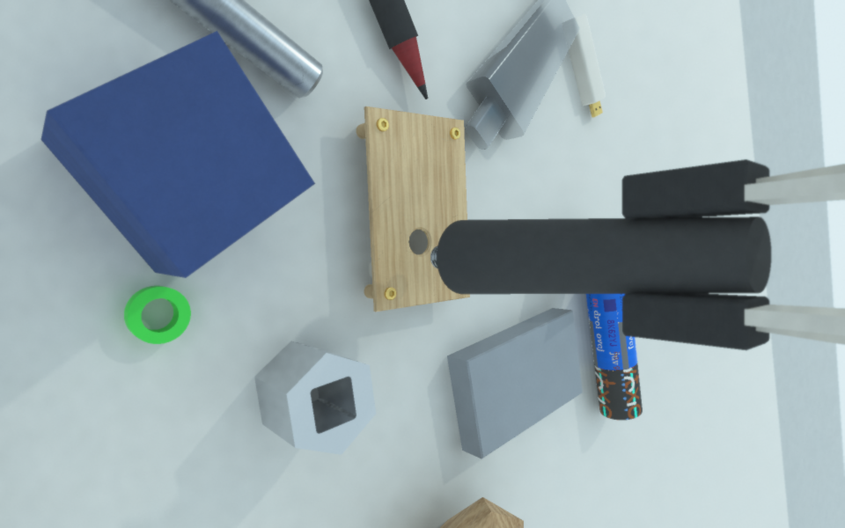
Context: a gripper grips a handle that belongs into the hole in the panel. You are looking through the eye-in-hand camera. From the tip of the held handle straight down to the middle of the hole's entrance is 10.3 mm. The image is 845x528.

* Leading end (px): (438, 257)
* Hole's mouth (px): (420, 242)
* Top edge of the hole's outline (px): (420, 228)
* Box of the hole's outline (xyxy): [410, 229, 430, 254]
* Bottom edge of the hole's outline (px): (420, 255)
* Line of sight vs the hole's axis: 38.4°
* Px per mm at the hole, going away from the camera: 2.2
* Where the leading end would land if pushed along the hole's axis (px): (419, 256)

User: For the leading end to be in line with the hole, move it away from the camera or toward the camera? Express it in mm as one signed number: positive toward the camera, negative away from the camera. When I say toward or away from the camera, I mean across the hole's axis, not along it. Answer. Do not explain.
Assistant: -0.5

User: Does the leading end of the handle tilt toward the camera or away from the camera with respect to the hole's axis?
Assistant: Toward

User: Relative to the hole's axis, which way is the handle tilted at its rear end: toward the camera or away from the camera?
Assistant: Away

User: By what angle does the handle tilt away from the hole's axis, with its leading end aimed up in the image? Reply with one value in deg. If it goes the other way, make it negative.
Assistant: -1.0
